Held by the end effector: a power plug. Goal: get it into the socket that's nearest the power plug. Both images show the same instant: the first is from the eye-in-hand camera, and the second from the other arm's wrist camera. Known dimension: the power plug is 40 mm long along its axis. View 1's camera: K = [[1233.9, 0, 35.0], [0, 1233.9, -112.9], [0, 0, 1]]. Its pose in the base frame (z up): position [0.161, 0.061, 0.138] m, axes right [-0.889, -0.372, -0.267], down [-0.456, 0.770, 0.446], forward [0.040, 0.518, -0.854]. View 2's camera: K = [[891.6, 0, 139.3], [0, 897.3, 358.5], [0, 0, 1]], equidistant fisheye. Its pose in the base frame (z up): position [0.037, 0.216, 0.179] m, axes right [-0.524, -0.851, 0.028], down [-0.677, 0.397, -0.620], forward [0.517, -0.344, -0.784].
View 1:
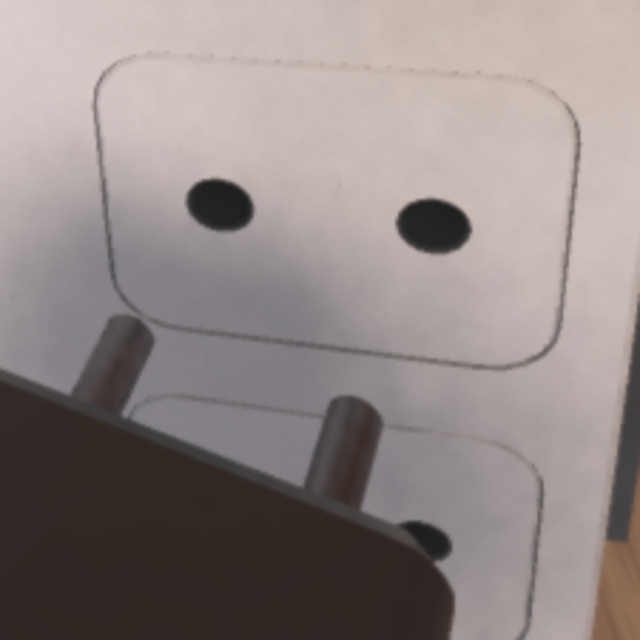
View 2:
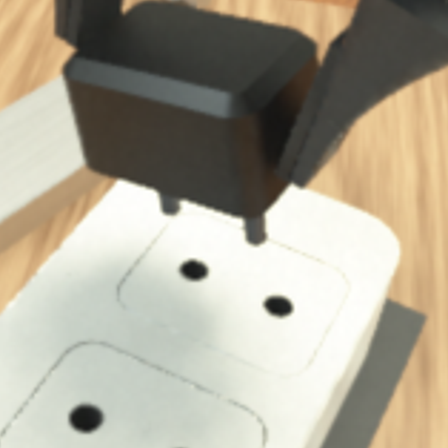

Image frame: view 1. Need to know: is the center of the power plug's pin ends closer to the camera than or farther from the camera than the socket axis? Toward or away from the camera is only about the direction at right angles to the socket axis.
farther

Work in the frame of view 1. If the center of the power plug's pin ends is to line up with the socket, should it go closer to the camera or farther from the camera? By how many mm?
3 mm closer

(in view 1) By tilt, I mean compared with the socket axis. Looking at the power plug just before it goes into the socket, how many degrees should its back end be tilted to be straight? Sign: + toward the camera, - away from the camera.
+5°

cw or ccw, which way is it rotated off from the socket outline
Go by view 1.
cw

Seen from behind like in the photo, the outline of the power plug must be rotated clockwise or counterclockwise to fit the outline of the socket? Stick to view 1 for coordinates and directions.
counterclockwise

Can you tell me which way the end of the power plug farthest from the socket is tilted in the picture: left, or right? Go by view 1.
Left

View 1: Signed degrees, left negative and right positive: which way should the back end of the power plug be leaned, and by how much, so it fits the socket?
+10°
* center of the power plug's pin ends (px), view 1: (241, 368)
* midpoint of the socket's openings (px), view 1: (324, 215)
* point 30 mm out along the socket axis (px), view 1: (295, 502)
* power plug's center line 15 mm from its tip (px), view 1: (178, 529)
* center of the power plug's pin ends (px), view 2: (212, 225)
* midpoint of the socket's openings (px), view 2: (235, 287)
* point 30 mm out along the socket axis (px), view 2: (253, 172)
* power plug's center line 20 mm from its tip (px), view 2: (200, 139)
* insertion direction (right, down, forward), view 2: [-0.03, 0.62, 0.78]
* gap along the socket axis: 16 mm
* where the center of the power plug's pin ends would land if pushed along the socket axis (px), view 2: (205, 285)
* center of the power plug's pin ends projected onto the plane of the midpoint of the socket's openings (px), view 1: (263, 231)
